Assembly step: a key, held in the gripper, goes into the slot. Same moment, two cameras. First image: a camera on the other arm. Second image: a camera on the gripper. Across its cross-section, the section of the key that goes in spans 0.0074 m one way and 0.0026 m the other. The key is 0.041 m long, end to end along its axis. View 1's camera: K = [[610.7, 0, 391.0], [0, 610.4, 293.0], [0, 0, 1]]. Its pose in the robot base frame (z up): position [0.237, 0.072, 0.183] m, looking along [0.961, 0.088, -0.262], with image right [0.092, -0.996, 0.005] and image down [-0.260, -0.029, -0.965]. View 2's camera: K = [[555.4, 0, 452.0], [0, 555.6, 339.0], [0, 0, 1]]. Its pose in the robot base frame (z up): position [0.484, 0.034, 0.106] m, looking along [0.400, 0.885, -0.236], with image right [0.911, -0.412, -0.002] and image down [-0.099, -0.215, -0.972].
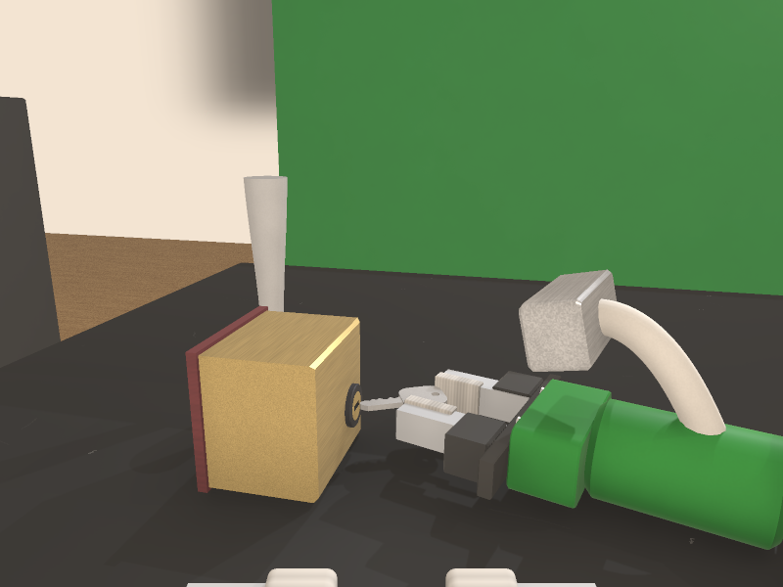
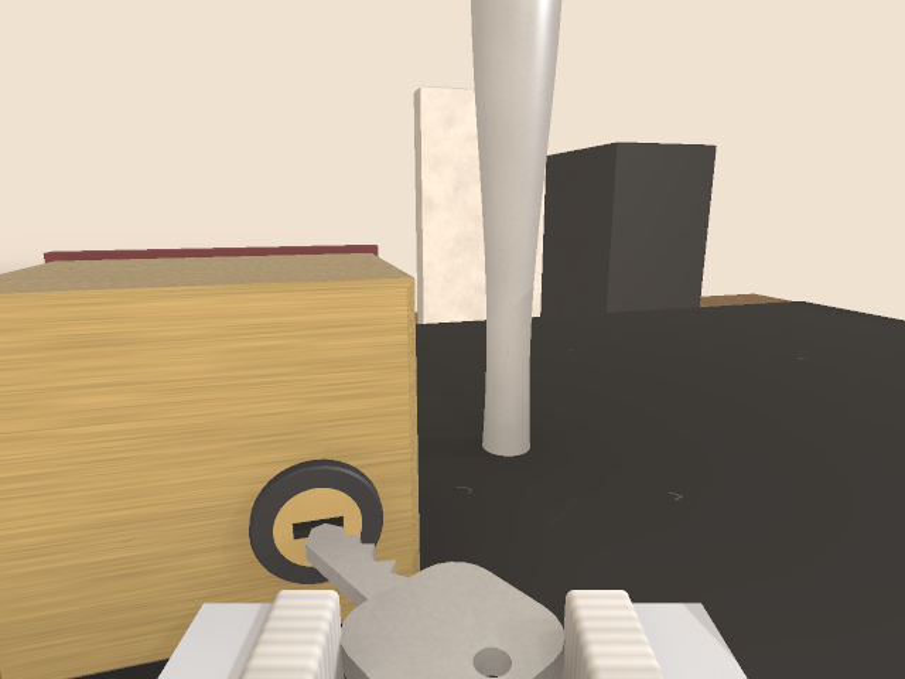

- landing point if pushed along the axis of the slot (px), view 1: [356, 405]
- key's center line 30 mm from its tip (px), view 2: [450, 642]
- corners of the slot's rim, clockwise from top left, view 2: [292, 523], [343, 515], [344, 531], [293, 539]
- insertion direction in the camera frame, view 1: [-0.97, -0.07, 0.22]
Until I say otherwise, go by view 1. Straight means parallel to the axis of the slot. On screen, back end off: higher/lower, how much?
Higher, 12°
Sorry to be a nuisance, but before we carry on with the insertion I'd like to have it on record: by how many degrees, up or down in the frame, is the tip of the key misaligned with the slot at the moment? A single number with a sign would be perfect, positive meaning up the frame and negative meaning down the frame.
-12°
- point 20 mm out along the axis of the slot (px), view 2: [327, 617]
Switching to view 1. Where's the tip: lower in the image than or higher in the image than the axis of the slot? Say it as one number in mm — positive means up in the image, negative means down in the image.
0.0
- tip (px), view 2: [319, 533]
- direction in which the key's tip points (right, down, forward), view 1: [-0.98, 0.07, -0.20]
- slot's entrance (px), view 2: [318, 527]
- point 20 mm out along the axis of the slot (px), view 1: [398, 410]
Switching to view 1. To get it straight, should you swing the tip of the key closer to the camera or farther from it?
farther
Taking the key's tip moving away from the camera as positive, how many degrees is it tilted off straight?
-23°
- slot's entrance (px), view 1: [356, 405]
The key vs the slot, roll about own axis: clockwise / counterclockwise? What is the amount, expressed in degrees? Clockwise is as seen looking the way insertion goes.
0 degrees
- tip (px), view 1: [360, 405]
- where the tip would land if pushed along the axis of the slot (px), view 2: [318, 527]
